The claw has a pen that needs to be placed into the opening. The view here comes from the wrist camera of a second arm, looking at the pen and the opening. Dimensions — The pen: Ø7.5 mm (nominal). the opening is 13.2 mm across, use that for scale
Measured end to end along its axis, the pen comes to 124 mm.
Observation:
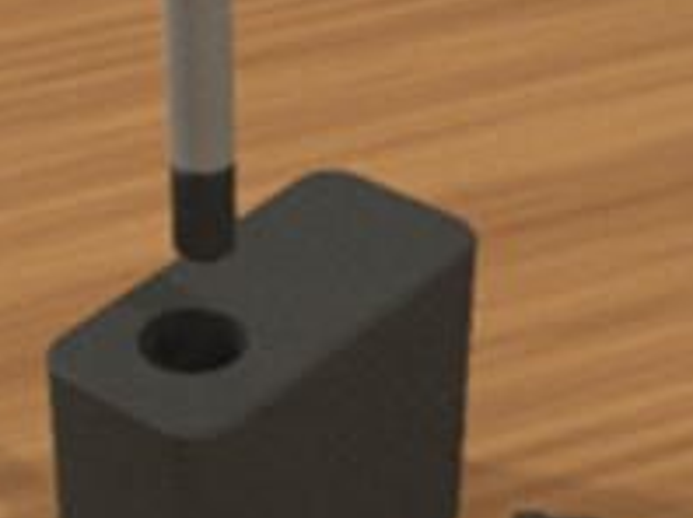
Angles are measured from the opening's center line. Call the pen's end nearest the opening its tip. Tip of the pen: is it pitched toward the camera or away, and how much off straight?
Toward, 3°
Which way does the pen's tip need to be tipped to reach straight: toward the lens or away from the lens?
Away from the lens, by 3°.
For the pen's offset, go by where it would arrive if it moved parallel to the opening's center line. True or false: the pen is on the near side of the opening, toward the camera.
False
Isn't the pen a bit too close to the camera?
No
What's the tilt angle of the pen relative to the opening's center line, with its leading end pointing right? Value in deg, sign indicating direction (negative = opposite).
0
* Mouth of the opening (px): (192,340)
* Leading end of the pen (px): (205,250)
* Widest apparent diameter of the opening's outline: 112 px
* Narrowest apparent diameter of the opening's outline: 66 px
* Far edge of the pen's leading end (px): (204,238)
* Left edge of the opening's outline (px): (136,341)
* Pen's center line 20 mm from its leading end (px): (200,95)
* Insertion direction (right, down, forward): [0.04, 0.79, 0.61]
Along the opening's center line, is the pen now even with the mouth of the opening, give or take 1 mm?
No
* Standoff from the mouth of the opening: 10 mm
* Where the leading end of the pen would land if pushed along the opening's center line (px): (206,322)
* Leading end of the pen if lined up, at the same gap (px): (190,268)
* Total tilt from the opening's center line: 3°
